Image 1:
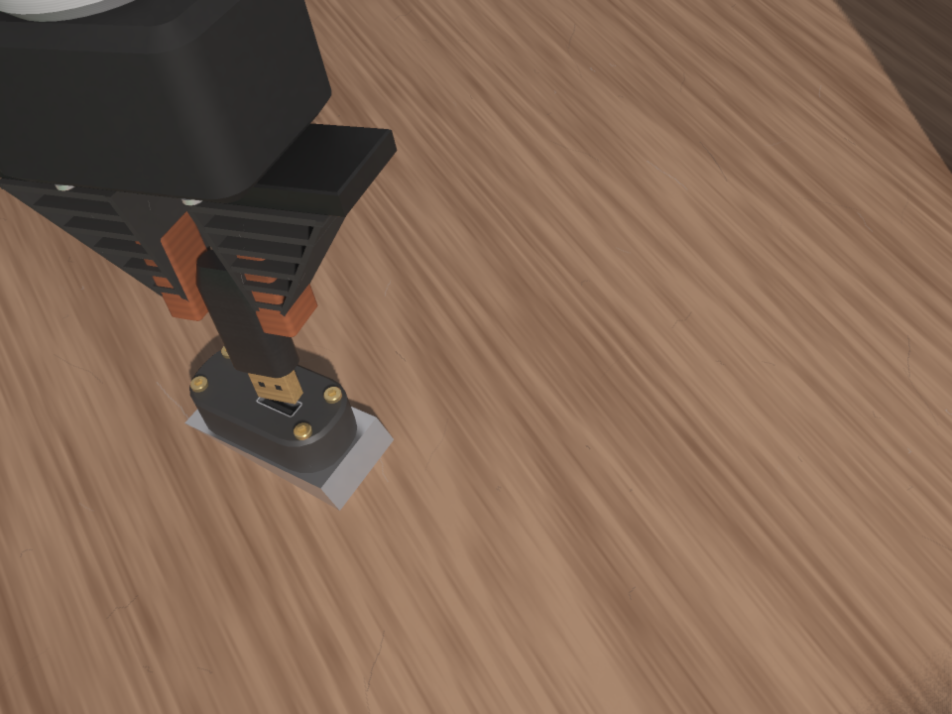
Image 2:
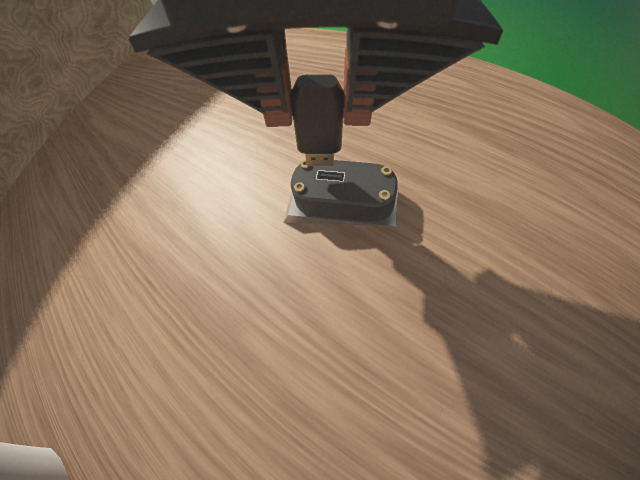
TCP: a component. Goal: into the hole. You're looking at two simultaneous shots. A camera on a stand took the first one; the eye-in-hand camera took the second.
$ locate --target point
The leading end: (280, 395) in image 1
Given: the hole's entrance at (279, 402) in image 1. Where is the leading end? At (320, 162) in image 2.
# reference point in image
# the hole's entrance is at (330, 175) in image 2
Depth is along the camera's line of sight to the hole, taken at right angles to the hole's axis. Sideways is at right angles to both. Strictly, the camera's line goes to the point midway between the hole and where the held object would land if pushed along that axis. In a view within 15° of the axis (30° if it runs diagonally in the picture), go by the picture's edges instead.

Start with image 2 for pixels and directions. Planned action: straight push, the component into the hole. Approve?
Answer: Not yet. Tilt the component's back end 3.9° left and 5.4° to the far side, pivoting on its leading end. Turn it 9.5° clockwise, as seen from its back end. Shift the component 0.0038 m right and 0.0026 m to the near side. Then slide it straight in.
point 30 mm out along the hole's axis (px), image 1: (246, 330)
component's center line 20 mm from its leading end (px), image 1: (257, 340)
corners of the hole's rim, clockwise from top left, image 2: (318, 170), (344, 172), (343, 181), (316, 178)
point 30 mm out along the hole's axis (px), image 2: (324, 127)
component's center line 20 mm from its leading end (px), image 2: (318, 132)
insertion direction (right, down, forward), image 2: [0.10, 0.45, 0.89]
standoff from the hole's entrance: 0.0074 m
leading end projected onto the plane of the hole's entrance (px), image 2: (321, 172)
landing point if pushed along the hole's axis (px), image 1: (288, 411)

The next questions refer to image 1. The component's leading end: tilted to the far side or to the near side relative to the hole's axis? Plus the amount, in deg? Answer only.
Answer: near side, 6.6°

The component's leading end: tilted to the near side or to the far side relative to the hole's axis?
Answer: near side
